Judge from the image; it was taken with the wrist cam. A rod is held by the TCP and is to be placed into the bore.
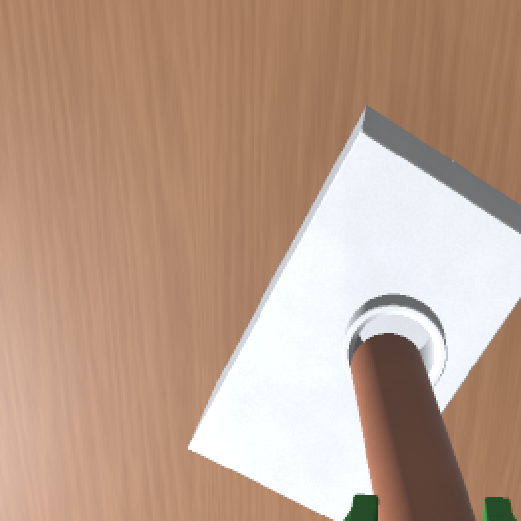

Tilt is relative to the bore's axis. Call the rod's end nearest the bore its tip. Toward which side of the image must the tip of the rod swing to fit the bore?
Right
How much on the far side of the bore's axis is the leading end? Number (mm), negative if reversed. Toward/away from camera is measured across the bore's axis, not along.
1.8
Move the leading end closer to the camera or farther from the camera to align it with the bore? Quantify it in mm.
closer, 1.8 mm
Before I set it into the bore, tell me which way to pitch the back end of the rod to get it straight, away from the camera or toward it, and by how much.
Toward the camera by 5.2°
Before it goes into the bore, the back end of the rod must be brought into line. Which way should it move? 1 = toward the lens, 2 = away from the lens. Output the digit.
1
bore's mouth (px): x=394, y=355
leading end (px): x=386, y=366
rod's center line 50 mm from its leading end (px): x=410, y=458
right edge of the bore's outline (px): x=435, y=356
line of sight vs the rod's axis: 28.2 degrees
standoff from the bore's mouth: 3.9 mm
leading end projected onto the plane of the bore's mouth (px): x=386, y=361
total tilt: 9.2 degrees
